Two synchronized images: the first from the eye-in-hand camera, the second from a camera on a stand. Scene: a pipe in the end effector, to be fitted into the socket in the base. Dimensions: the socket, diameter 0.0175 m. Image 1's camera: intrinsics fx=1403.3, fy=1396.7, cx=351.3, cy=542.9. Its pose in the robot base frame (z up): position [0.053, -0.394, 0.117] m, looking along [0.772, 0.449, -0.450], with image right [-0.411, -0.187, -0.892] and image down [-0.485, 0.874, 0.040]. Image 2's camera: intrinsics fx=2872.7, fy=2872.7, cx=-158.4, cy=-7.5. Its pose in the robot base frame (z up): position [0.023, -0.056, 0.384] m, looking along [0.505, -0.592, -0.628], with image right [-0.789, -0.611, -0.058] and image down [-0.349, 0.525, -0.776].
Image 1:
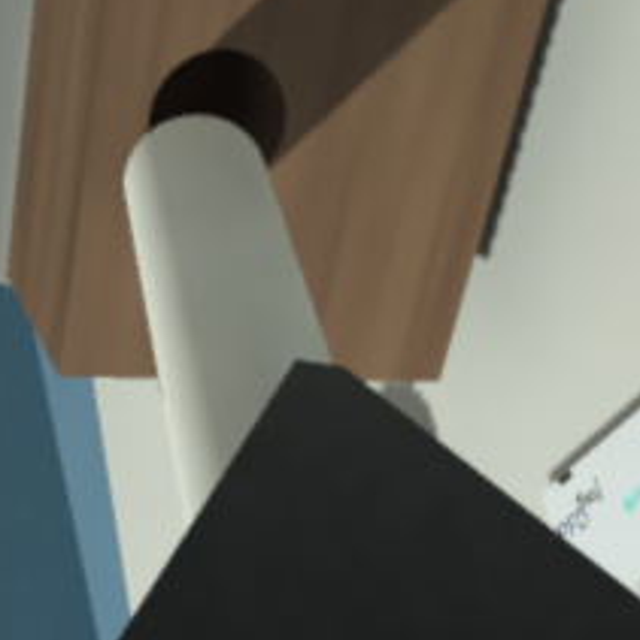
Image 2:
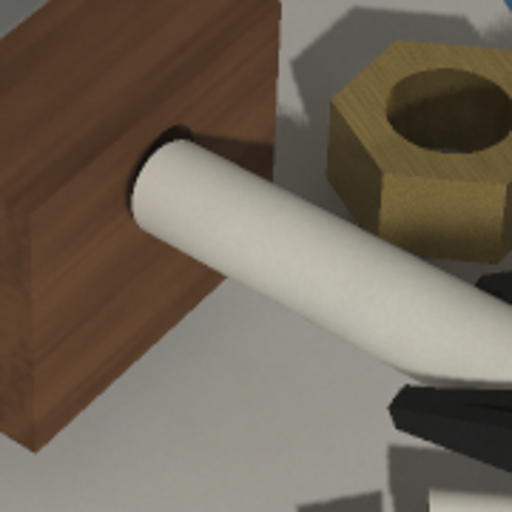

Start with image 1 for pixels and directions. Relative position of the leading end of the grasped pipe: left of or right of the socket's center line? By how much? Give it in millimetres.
5.0 mm left
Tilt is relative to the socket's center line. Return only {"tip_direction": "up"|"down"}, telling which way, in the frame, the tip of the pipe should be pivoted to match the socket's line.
{"tip_direction": "down"}
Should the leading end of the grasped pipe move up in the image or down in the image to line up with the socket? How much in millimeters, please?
4.5 mm up
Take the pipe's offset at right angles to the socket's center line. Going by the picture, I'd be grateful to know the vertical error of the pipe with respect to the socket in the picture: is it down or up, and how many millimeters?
Down, 4.5 mm
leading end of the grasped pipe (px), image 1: (195, 181)
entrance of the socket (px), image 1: (218, 122)
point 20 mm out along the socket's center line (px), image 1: (277, 182)
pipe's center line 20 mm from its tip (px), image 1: (218, 270)
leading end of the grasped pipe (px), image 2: (169, 186)
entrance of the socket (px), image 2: (162, 171)
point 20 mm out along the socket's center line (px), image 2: (259, 222)
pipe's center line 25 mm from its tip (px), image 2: (278, 244)
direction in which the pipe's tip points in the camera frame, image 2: [-0.61, -0.32, 0.72]
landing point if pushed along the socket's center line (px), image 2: (141, 172)
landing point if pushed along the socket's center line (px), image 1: (181, 165)
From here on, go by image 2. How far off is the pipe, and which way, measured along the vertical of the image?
1.7 mm toward the bottom
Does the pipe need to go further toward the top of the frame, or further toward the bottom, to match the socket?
Further toward the top
